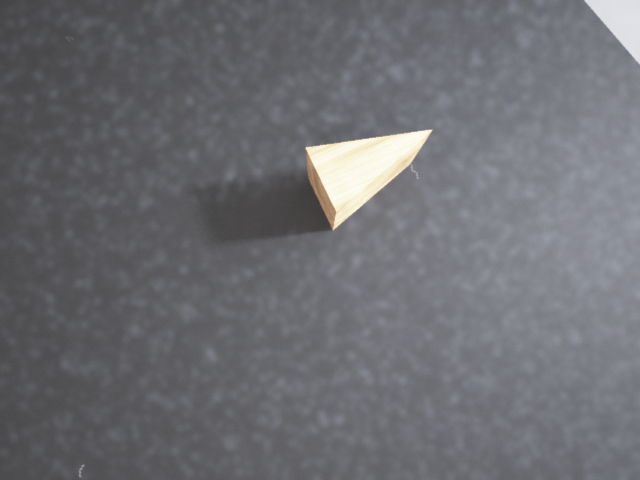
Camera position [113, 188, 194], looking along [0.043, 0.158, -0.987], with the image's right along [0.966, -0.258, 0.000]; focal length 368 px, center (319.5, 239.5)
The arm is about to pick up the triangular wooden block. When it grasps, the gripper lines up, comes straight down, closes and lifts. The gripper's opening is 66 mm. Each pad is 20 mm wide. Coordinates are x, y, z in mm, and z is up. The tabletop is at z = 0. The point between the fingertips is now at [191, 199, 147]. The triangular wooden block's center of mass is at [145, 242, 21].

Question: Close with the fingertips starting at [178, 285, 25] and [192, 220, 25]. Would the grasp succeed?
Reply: Yes.
